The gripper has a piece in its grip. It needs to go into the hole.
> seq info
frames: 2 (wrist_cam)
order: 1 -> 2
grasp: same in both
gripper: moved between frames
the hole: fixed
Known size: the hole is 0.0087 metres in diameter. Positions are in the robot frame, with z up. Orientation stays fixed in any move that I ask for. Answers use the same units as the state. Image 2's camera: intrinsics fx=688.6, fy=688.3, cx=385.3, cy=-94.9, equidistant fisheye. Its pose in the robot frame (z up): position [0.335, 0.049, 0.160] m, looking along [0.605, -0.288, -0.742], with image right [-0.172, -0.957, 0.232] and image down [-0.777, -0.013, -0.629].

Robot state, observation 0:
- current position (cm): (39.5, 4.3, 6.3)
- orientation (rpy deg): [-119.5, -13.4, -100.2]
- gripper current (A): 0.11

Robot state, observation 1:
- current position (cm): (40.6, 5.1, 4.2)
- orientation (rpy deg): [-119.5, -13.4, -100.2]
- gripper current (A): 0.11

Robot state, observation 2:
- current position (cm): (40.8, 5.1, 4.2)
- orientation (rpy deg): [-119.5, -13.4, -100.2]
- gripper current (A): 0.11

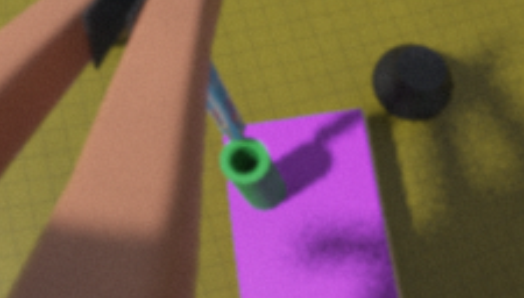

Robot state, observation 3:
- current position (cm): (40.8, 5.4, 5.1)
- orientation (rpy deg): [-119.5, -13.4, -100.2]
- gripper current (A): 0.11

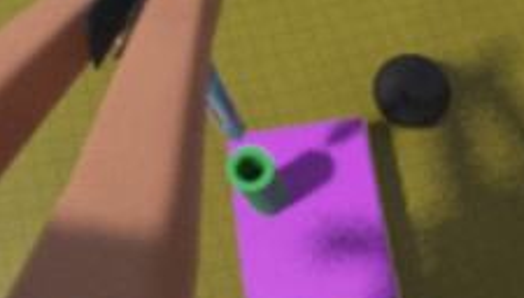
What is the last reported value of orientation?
[-119.5, -13.4, -100.2]
